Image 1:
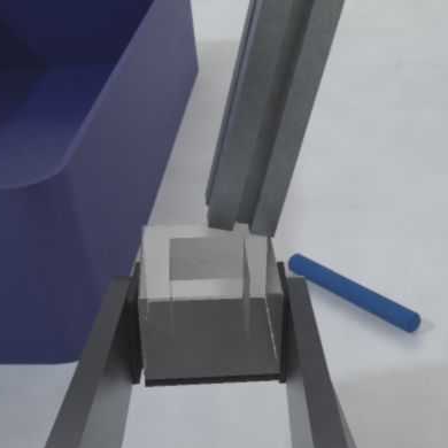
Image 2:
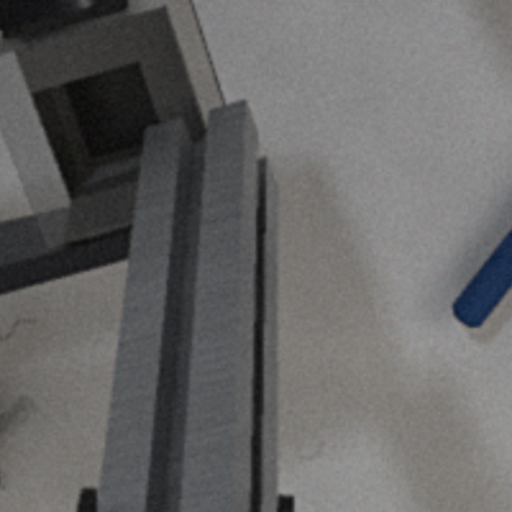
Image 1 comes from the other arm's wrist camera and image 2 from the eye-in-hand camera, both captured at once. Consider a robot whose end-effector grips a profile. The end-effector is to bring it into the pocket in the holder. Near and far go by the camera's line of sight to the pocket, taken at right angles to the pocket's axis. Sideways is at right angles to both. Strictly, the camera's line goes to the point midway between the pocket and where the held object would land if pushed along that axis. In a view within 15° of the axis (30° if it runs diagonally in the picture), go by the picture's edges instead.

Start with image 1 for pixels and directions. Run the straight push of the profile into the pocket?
Not yet. Tilt the profile's back end 12° to the left, pivoting on its leading end. Move the profile 6.7 mm to the left and 14.7 mm nearer to the camera. Then guide it straight in.
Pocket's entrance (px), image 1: (208,257)
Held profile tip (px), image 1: (238,215)
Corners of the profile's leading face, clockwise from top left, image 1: (205,194), (266,204), (273,237), (207,227)
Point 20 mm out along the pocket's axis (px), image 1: (206,172)
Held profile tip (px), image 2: (212,158)
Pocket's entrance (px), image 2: (103,132)
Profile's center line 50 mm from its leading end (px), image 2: (199,365)
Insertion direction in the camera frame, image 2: [0.04, -0.48, 0.88]
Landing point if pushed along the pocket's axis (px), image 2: (214,154)
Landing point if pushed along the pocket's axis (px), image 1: (238,222)
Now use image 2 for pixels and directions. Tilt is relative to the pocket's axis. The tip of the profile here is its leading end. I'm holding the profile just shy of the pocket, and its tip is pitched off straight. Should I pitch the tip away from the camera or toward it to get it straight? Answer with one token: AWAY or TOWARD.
AWAY
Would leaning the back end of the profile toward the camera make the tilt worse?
No
